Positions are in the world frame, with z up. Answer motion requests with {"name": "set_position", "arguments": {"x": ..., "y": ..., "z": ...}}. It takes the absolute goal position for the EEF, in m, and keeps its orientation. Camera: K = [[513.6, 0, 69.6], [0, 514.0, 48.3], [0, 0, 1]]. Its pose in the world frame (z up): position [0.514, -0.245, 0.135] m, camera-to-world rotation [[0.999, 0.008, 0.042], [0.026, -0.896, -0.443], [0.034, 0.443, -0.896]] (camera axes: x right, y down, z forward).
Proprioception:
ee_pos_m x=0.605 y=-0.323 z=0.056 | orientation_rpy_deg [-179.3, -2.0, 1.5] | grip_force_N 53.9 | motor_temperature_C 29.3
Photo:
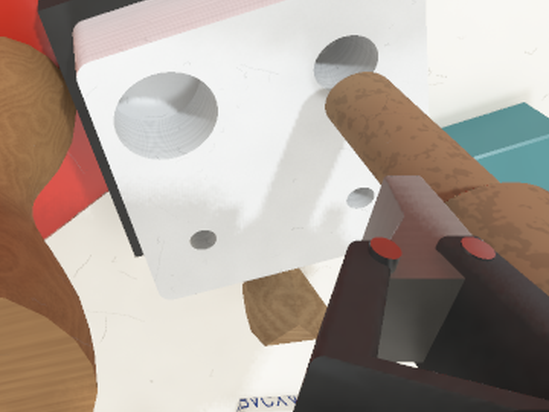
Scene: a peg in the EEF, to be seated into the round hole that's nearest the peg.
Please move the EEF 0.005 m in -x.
{"name": "set_position", "arguments": {"x": 0.600, "y": -0.323, "z": 0.056}}
